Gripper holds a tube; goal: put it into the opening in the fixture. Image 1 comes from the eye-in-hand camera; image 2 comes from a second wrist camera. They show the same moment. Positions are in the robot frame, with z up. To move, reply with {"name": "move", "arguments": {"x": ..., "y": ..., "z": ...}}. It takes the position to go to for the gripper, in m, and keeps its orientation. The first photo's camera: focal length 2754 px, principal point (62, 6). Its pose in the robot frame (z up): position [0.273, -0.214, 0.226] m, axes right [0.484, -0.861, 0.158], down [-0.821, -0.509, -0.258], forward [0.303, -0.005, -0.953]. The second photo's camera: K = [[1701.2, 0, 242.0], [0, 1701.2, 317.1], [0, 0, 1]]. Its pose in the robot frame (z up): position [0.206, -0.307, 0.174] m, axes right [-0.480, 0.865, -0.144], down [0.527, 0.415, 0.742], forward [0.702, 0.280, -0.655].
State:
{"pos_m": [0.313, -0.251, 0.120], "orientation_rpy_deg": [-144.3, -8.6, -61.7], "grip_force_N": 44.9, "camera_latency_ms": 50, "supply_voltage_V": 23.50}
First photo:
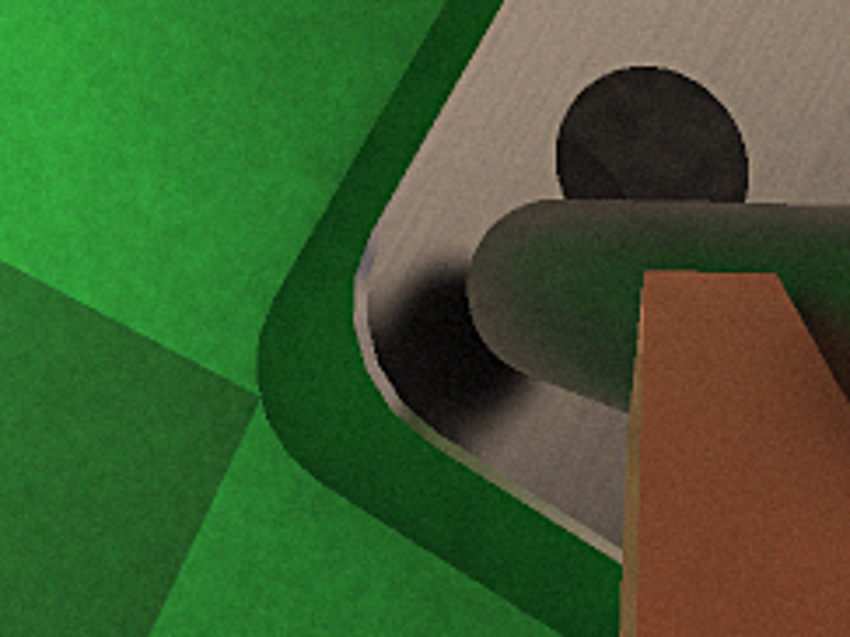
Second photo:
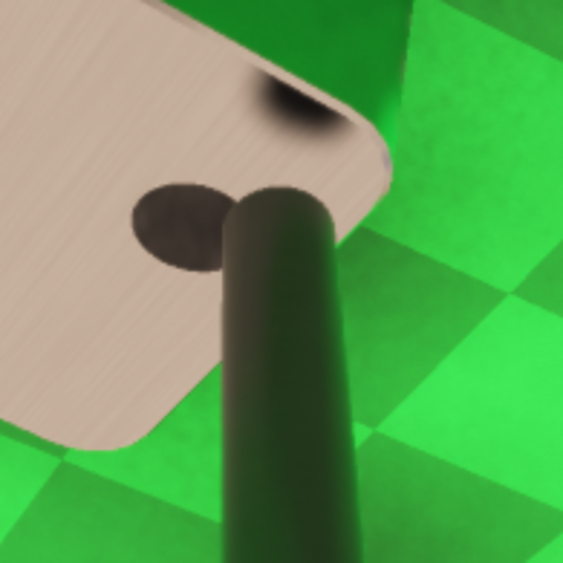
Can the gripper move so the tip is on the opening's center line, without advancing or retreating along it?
{"name": "move", "arguments": {"x": 0.329, "y": -0.256, "z": 0.120}}
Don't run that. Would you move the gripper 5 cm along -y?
{"name": "move", "arguments": {"x": 0.313, "y": -0.301, "z": 0.120}}
